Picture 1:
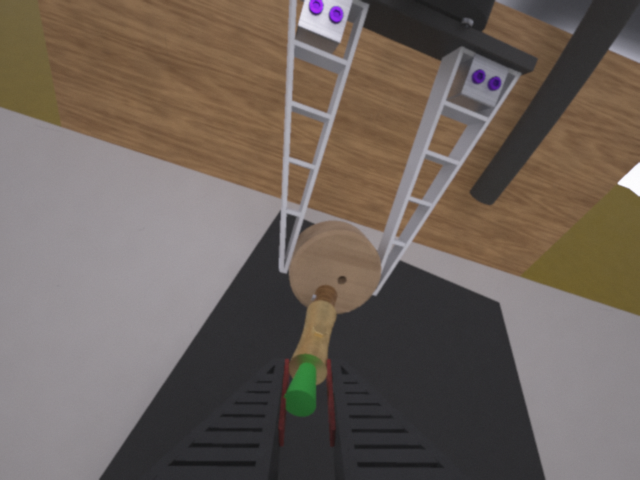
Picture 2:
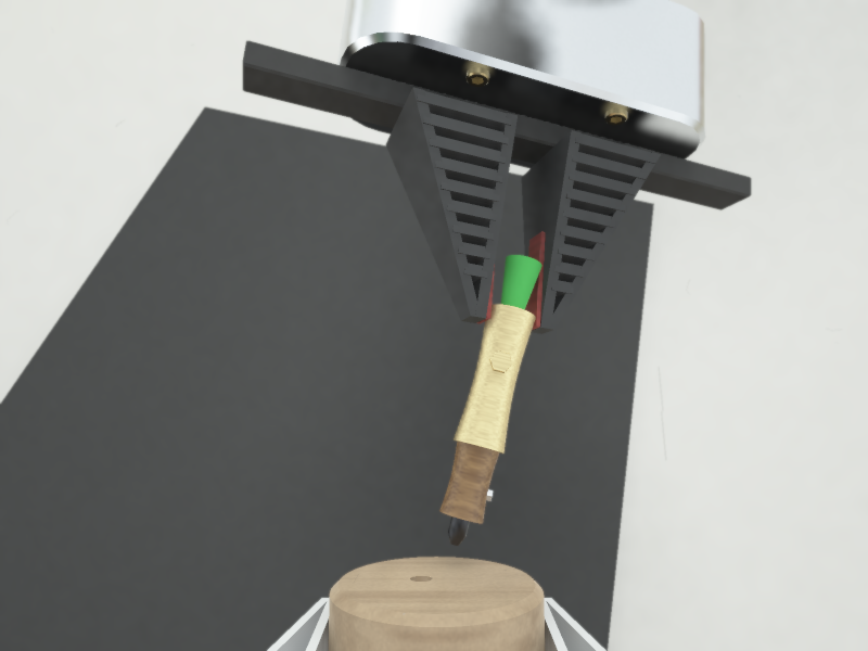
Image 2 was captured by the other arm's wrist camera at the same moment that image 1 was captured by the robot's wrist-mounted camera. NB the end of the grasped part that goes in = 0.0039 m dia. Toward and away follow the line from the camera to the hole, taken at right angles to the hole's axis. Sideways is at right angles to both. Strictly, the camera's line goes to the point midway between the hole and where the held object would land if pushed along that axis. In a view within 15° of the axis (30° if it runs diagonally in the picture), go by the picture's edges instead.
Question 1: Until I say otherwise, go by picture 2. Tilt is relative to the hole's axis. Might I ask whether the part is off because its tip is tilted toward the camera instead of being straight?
Yes

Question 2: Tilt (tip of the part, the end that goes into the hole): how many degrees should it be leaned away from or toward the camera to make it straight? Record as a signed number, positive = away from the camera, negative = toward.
4.2°

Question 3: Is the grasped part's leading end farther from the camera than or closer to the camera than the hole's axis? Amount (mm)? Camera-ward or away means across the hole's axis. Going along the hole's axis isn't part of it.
2.9 mm farther

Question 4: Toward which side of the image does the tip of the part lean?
Left
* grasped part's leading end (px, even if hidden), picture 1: (327, 288)
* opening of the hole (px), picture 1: (342, 280)
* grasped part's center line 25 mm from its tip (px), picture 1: (319, 320)
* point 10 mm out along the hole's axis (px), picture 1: (346, 291)
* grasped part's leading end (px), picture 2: (454, 544)
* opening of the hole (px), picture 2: (421, 578)
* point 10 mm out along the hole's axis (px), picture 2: (421, 526)
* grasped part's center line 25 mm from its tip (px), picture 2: (483, 426)
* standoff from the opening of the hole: 5.9 mm
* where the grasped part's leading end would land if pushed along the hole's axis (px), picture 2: (454, 574)
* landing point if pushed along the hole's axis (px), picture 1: (325, 282)

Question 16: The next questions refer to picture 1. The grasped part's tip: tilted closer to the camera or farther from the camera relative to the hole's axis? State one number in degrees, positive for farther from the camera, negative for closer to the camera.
+6.2

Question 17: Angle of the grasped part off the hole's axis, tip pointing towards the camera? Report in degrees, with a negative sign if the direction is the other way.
-6.2
